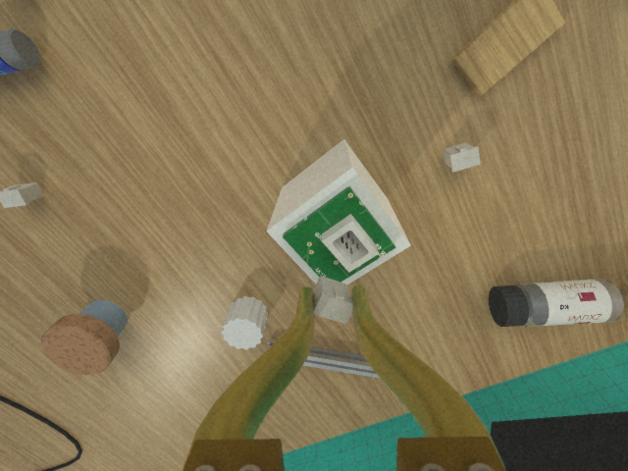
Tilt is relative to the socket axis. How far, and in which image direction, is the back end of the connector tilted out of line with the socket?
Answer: 6° to the right
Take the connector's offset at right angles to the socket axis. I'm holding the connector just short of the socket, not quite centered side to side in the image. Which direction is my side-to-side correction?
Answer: Rightward.
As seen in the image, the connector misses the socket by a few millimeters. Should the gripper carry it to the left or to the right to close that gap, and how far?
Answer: To the right, 9.5 mm
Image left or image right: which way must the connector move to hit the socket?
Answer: Image right
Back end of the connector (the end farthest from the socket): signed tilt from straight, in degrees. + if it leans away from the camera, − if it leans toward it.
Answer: -3°
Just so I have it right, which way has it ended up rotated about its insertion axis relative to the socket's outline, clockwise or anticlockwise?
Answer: Anticlockwise
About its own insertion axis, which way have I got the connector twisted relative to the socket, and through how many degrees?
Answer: Counterclockwise, through 30 degrees.
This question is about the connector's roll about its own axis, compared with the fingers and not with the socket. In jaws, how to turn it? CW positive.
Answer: -25°
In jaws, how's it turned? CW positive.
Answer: +25°
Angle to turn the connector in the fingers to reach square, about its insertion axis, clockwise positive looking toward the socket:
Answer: -25°
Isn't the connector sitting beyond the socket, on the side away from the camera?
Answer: Yes
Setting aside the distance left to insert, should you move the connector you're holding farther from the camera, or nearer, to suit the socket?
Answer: Nearer
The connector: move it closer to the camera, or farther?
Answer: Closer
